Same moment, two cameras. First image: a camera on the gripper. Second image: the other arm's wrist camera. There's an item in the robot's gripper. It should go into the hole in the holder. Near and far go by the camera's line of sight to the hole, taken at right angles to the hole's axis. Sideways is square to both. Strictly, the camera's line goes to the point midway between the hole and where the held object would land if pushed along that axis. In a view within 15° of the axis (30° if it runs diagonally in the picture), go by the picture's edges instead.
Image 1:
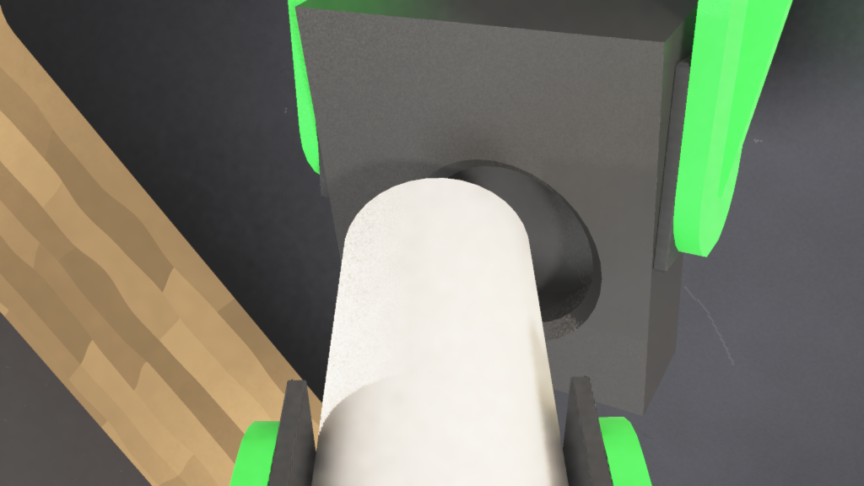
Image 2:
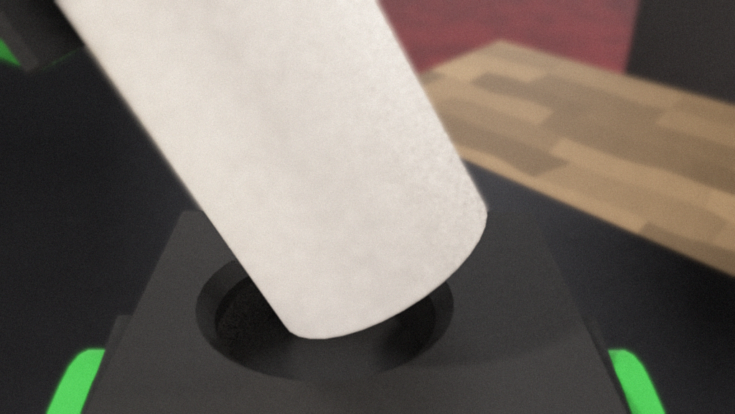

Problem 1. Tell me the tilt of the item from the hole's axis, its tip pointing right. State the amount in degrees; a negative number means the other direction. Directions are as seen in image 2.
29.6
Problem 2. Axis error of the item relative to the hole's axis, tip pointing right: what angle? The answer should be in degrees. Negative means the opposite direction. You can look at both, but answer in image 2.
29.6
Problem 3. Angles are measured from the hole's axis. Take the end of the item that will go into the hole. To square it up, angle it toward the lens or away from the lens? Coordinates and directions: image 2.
Away from the lens
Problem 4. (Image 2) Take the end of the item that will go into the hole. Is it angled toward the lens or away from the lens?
Toward the lens
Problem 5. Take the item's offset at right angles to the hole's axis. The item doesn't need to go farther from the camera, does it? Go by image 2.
Yes, it does.
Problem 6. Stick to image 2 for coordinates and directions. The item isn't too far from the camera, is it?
No, it isn't.
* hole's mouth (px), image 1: (500, 255)
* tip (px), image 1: (436, 257)
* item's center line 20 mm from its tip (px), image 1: (438, 356)
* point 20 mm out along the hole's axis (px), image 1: (431, 337)
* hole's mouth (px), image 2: (325, 297)
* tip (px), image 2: (380, 257)
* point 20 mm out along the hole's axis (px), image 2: (322, 140)
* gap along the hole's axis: 6.8 mm
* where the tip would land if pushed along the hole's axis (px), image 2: (379, 308)
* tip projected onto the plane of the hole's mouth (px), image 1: (459, 233)
